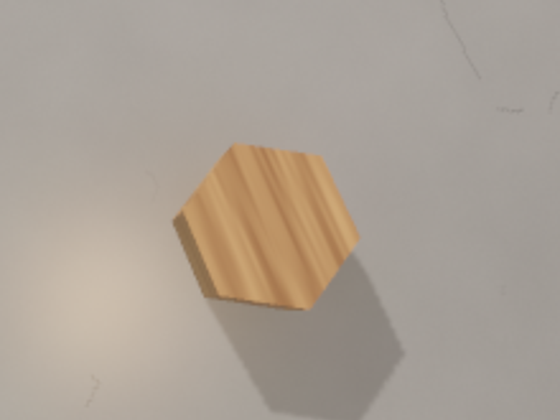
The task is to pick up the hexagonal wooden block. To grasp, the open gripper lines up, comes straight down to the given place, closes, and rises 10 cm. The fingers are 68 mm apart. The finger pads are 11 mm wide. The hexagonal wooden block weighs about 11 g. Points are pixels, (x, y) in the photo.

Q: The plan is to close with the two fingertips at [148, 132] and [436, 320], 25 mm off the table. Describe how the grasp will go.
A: The fingers miss it, and close on air.
